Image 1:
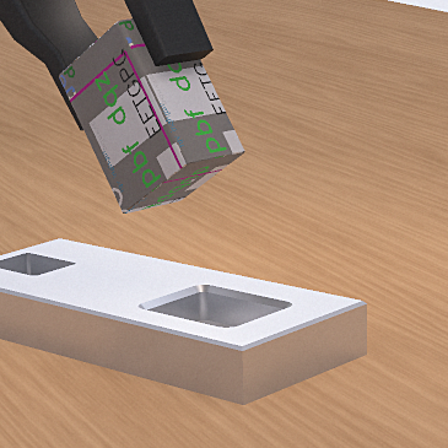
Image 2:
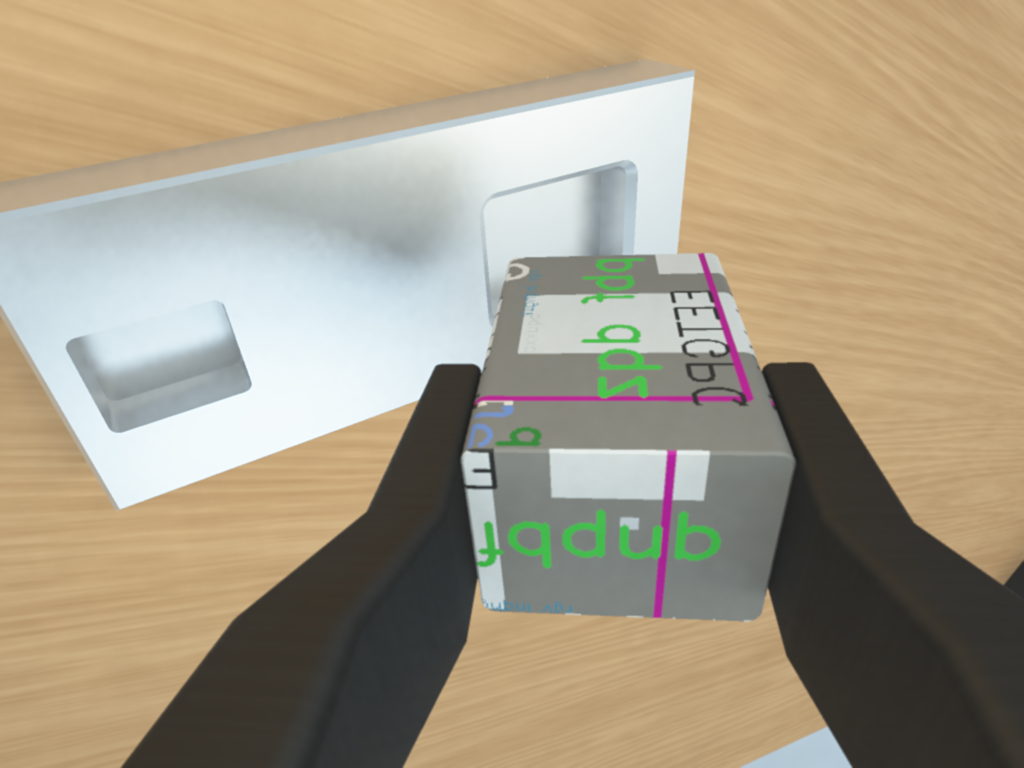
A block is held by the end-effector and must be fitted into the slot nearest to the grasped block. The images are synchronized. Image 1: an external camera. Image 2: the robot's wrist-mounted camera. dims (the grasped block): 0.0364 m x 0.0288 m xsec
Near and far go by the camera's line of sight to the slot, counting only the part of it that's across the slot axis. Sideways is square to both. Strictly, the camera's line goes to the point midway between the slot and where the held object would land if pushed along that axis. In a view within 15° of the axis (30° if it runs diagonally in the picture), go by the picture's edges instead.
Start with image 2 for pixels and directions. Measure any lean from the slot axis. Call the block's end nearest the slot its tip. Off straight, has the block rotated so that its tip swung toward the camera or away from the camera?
Away from the camera

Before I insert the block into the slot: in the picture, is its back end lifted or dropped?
Dropped

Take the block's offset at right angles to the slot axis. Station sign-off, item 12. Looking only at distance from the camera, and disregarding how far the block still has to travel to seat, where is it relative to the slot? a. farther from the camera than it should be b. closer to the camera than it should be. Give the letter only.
b

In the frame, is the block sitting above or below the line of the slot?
Below
